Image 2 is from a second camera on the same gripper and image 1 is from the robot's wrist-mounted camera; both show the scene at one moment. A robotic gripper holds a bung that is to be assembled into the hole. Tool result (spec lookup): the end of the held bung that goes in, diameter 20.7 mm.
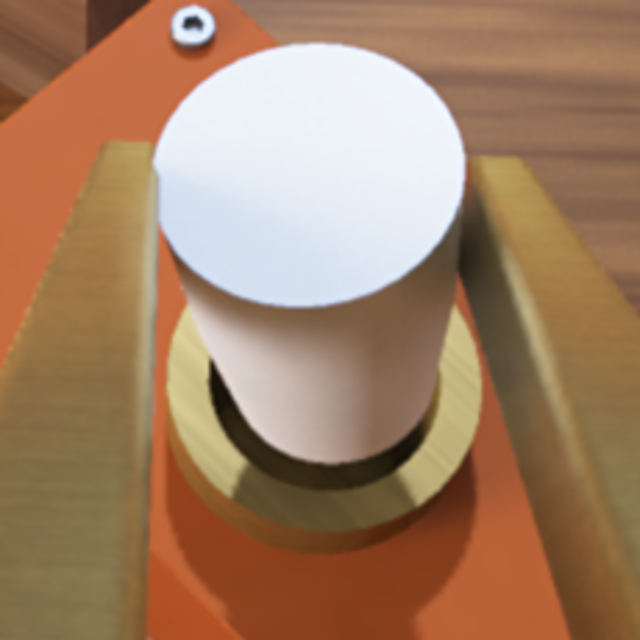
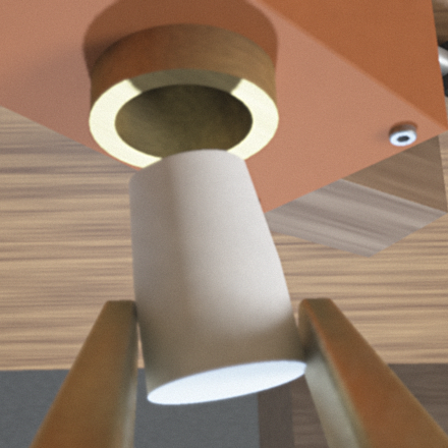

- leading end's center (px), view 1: (334, 370)
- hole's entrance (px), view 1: (324, 378)
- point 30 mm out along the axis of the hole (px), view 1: (364, 244)
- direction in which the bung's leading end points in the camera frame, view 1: [0.13, 0.50, 0.85]
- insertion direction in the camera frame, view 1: [-0.03, 0.39, 0.92]
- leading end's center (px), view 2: (186, 175)
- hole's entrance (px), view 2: (183, 124)
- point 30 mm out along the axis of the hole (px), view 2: (187, 309)
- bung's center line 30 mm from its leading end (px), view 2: (227, 379)
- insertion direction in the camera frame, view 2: [-0.01, -0.92, 0.40]
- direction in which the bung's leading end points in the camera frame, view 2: [-0.18, -0.95, 0.27]
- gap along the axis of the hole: 10.6 mm
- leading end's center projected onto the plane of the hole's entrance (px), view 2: (185, 112)
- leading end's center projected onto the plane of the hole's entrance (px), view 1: (321, 411)

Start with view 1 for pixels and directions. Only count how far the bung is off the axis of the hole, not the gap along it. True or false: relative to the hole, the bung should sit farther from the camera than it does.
True

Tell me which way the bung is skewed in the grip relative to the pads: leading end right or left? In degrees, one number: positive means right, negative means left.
+10

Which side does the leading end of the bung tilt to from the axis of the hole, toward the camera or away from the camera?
toward

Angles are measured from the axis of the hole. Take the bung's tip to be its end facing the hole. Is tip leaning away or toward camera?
toward

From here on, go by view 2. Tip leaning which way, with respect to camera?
Toward the camera.

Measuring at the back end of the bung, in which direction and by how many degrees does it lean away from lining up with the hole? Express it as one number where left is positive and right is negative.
-9°

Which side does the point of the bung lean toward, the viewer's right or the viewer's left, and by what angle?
The viewer's left, 9°
